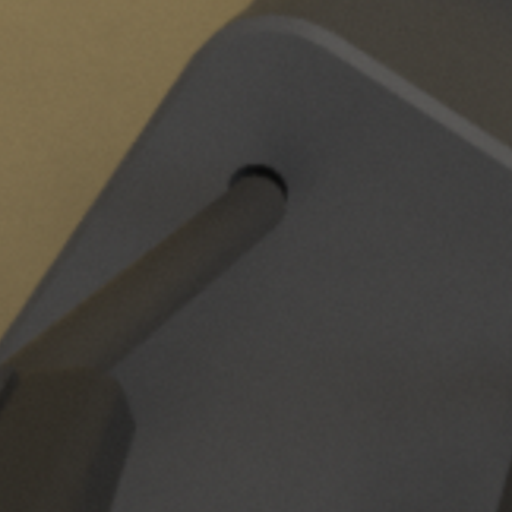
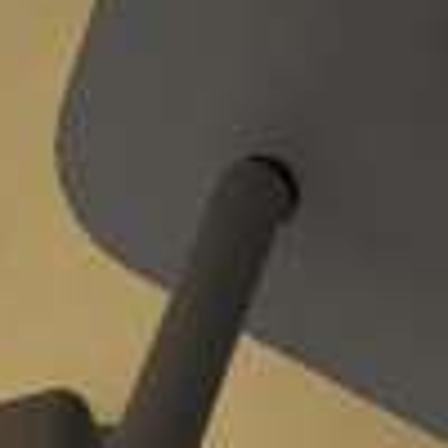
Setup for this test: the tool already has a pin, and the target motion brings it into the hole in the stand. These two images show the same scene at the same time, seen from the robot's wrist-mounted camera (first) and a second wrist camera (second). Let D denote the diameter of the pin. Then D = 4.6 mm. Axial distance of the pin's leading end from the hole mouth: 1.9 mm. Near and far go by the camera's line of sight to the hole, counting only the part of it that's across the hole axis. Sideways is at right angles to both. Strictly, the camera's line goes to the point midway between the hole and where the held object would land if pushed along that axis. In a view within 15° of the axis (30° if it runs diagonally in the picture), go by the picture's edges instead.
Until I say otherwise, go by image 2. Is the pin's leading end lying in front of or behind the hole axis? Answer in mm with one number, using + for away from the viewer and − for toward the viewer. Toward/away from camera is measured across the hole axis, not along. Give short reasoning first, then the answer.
Image 2: leading end at (253, 189), hole at (264, 193)
Image 1: leading end at (262, 200), hole at (257, 192)
Let g be the gap along the axis, d the offset away from image 2's camera, and s the offset to the right in image 2
s ≈ -0.7 mm
In image 2 it looks 0.2 mm out along the axis: 0.44 g + 0.9 d + 0.01 s = 0.2
In image 1 it looks 0.3 mm out along the axis: 0.48 g - 0.03 d + 0.87 s = 0.3
Solving: g = 1.9 mm, d = -0.7 mm
=> -0.7

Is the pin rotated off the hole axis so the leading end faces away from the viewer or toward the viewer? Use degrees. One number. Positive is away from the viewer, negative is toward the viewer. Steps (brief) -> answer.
If it were straight, the pin would be seen about 26° from end-on
It's seen about 33° from end-on
Its tail end leans 33 - 26 = 7° away from the viewer, so its leading end points toward the viewer
=> -7

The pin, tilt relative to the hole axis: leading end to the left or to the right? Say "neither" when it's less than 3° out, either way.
left
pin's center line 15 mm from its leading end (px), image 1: (156, 286)
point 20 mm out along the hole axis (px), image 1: (157, 309)
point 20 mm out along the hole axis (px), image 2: (178, 334)
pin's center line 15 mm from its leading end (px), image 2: (199, 331)
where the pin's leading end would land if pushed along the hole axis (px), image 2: (260, 177)
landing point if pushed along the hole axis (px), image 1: (270, 191)
